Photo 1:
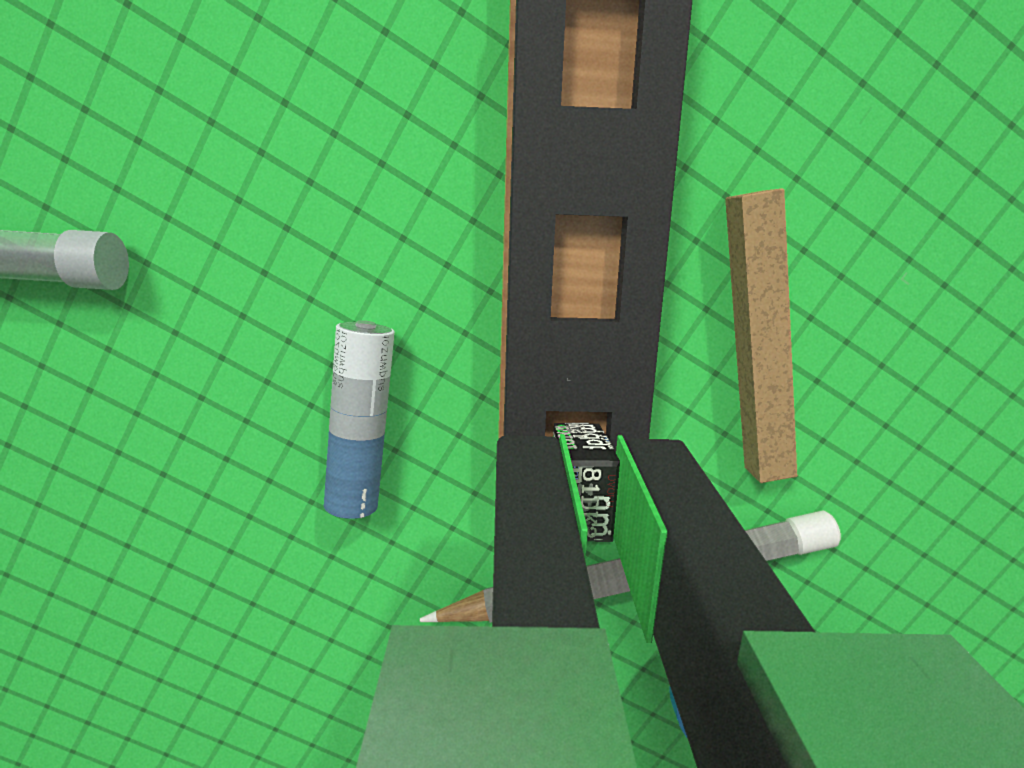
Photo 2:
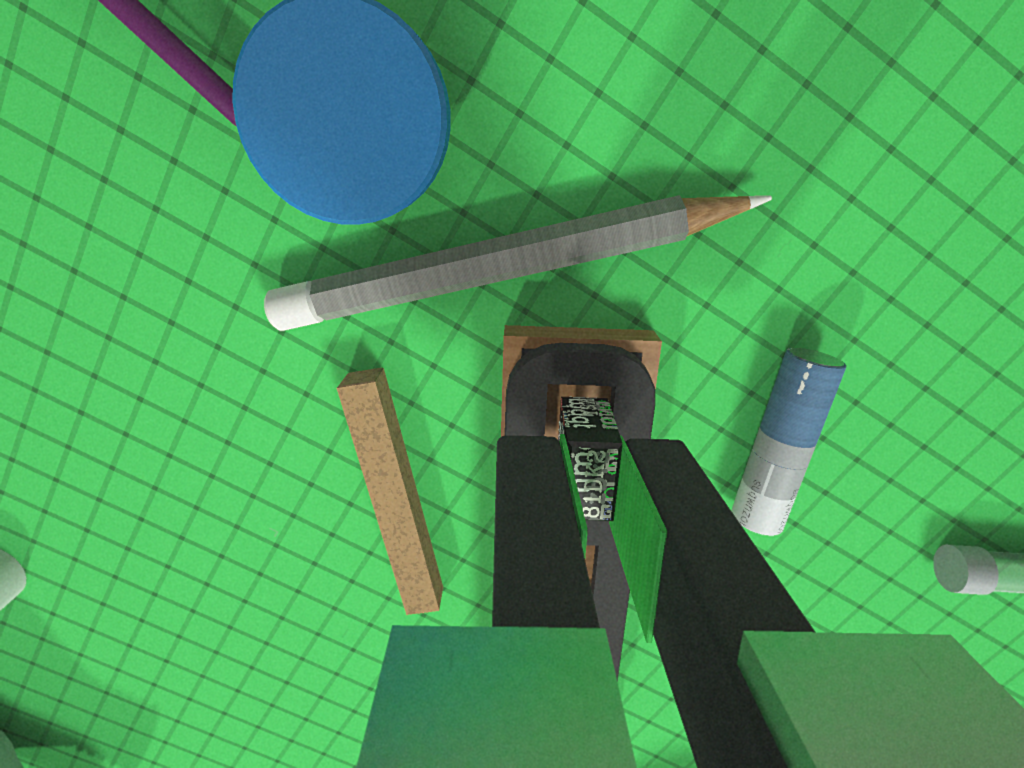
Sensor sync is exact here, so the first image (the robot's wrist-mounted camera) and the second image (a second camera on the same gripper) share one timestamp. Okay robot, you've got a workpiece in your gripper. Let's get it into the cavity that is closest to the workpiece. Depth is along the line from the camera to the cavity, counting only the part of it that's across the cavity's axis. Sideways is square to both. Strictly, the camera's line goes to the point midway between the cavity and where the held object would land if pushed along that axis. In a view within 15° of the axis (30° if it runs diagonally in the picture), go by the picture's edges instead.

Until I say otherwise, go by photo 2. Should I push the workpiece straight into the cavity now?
Yes. It's lined up and straight, so slide it straight in.

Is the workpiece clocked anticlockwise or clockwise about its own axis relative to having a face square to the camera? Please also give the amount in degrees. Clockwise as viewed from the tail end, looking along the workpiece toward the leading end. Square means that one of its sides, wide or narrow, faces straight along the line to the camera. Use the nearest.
15° clockwise
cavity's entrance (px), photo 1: (576, 457)
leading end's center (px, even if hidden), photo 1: (573, 457)
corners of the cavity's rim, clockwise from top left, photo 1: (546, 411), (612, 412), (605, 501), (541, 500)
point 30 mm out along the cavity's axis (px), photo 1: (597, 513)
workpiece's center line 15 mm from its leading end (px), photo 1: (583, 482)
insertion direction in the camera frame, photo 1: [-0.04, -0.27, 0.96]
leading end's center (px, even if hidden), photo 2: (580, 430)
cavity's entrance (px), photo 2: (578, 430)
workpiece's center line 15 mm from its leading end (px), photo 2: (586, 460)
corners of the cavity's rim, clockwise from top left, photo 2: (547, 384), (616, 386), (606, 473), (542, 471)
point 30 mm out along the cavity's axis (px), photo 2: (591, 496)
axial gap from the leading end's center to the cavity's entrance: 0 mm
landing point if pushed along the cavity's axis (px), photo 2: (580, 430)
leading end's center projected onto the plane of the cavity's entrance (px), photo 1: (573, 457)

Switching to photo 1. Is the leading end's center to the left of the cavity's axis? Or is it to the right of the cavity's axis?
left

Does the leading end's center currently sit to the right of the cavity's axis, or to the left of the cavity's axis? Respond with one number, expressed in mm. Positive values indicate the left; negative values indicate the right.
1
